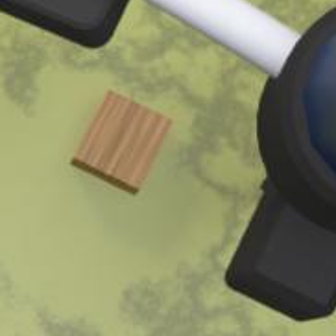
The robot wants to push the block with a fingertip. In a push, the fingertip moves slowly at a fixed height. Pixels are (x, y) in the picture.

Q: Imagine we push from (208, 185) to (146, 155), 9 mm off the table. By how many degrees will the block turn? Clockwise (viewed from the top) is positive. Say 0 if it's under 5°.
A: 0
